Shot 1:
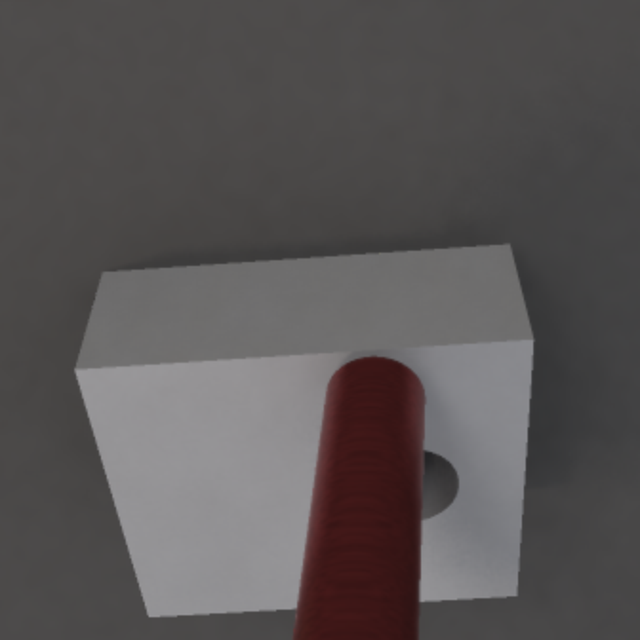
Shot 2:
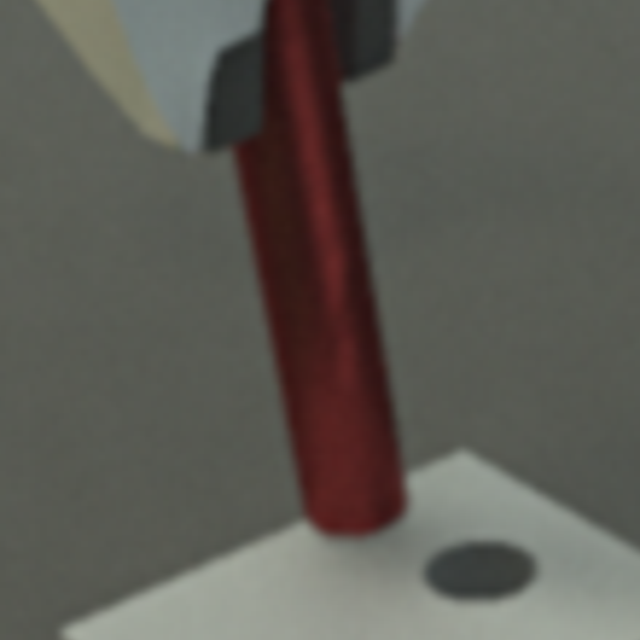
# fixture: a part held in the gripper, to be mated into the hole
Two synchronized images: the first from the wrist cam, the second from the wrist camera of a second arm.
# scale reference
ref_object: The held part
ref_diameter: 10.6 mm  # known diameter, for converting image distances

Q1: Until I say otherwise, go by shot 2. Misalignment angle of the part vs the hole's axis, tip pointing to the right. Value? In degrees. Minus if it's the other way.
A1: 3.7

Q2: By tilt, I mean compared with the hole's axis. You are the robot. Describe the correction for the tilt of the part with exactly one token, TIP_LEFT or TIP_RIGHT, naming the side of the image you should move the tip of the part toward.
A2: TIP_LEFT

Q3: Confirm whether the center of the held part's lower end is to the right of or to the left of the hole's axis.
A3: left

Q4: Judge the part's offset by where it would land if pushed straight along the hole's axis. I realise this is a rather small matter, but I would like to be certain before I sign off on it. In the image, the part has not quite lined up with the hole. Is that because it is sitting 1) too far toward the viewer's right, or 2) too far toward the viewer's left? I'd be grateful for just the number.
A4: 2

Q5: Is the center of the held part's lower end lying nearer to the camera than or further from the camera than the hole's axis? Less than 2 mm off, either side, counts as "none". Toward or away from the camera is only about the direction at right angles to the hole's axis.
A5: further

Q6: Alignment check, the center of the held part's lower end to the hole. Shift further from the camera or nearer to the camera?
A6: nearer

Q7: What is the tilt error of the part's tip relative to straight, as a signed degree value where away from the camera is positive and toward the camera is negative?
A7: +3.0°

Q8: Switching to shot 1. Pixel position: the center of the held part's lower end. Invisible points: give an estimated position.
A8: (375, 398)

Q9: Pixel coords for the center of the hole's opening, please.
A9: (411, 486)

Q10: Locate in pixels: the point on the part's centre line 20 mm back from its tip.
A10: (364, 527)

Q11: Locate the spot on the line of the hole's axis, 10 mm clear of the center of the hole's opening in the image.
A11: (416, 545)

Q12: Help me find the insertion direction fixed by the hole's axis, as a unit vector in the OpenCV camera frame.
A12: [-0.02, -0.71, 0.70]

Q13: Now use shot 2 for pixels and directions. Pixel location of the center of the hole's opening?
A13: (480, 571)

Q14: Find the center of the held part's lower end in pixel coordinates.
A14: (357, 507)

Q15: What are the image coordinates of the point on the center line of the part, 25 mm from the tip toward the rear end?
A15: (316, 282)

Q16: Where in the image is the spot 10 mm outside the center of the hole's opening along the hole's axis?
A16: (474, 480)

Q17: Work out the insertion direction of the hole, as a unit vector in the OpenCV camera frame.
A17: [0.03, 0.80, 0.59]

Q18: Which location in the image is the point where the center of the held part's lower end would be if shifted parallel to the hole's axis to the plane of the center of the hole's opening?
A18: (359, 526)

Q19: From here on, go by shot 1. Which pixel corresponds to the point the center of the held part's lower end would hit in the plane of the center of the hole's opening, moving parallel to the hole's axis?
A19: (374, 385)
